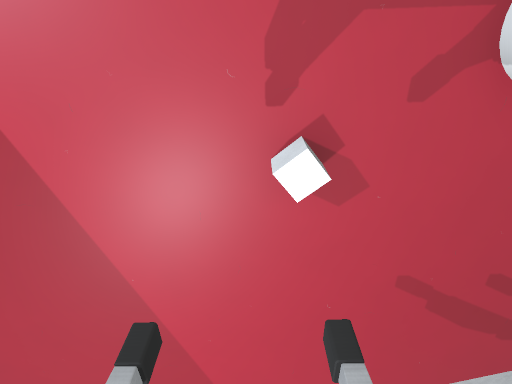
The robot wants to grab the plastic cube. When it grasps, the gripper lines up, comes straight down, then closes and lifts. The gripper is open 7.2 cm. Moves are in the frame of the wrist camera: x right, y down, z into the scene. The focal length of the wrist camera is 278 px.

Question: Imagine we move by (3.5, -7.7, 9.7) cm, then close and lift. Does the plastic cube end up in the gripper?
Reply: Yes
